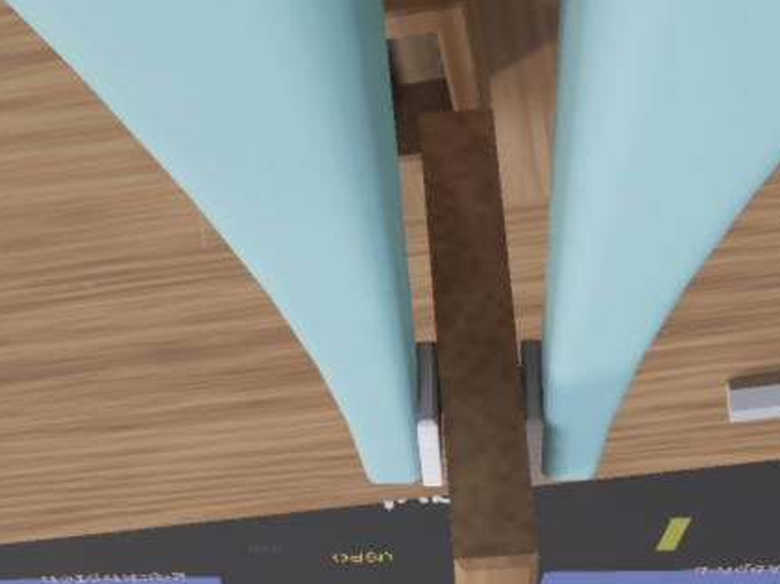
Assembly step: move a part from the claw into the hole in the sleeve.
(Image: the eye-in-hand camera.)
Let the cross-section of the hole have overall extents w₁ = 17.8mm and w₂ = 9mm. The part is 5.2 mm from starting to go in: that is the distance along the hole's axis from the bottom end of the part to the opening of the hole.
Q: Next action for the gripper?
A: Twist the part 8° counterclockwise, as seen from its rear end. Shift the part 5.0 mm left and 3.5 mm towards the camera. Then push it straight in.
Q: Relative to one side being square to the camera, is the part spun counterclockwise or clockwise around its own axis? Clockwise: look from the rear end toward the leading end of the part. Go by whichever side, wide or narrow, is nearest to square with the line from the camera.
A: Clockwise
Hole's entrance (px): (411, 102)
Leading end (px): (457, 159)
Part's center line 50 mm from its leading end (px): (492, 549)
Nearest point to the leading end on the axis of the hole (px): (413, 139)
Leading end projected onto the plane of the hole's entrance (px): (455, 123)
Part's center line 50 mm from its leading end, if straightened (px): (477, 551)
